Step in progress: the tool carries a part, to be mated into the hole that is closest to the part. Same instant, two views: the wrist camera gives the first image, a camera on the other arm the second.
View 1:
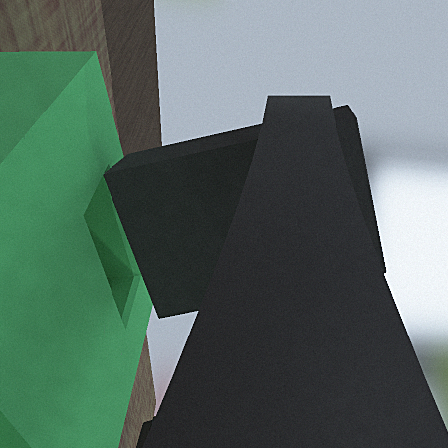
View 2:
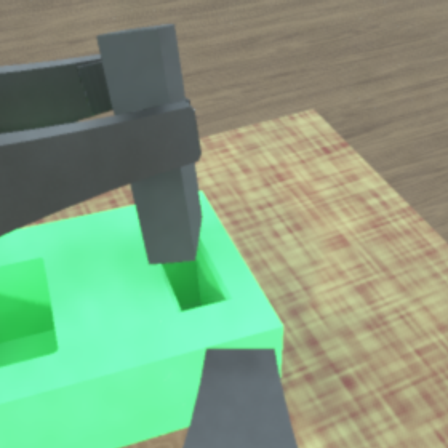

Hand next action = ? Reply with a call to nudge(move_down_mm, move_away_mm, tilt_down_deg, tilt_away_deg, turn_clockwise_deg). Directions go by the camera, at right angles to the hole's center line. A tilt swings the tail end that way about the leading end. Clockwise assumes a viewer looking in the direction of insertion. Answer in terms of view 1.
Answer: nudge(4.7, 6.2, 9, 10, -19)

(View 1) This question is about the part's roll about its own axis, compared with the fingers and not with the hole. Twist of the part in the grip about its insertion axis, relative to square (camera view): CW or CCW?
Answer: CW

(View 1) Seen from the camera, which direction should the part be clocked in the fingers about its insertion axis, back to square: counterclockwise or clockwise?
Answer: counterclockwise
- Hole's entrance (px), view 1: (117, 250)
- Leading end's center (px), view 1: (142, 235)
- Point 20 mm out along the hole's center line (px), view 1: (176, 248)
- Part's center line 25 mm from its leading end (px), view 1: (214, 220)
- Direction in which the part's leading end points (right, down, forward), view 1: [-0.97, 0.22, 0.06]
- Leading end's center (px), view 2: (178, 239)
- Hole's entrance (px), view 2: (187, 267)
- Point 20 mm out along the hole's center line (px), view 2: (181, 228)
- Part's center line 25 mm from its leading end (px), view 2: (167, 181)
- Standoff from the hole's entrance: 1.00 cm
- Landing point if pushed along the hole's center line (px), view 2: (181, 258)
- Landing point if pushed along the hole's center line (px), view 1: (111, 236)
